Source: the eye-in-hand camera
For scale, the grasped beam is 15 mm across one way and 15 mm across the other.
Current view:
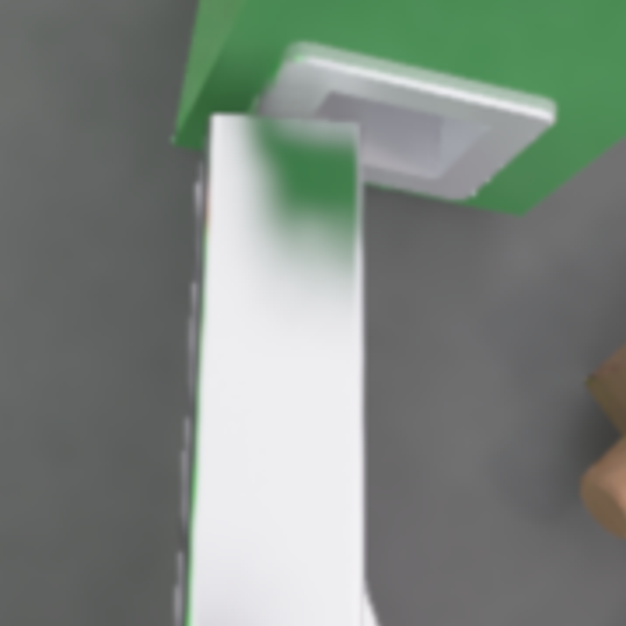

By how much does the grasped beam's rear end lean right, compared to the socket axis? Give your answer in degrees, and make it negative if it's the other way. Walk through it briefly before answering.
Tip at [278, 148]
30 mm back along its center line: [271, 446]
If it were straight, that would be at [233, 445]
The difference has a component of 37.9 px right
At about 10.91 px/mm, that's 37.9 / 10.91 = 3.5 mm
Its rear end leans asin(3.5 / 30) = 7° that way, so its tip points left
Answer: 7
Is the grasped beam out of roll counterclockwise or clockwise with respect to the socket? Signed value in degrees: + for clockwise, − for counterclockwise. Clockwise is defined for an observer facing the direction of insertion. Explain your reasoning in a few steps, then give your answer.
Across its tip, its midline runs from [203, 144] to [351, 152]
Matched to the socket, that would run from [205, 140] to [350, 155]
So it's rolled about 7° counterclockwise
Answer: -7
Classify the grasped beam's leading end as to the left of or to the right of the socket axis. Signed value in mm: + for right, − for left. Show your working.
Tip at [278, 148], socket at [386, 137]
Gap along the axis ≈ 3.1 mm
Pushed straight in, it lands at [283, 120]
Its miss has a component of 105.0 px left
Scale that way ≈ 9.71 px/mm
Offset = 105.0 / 9.71 = 10.8 mm
Answer: -10.8
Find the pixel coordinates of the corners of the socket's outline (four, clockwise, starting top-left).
[330, 90], [490, 126], [436, 179], [288, 148]
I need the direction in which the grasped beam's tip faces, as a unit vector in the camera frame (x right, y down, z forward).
[-0.06, -0.90, 0.43]
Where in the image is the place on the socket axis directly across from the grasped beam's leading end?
[383, 165]
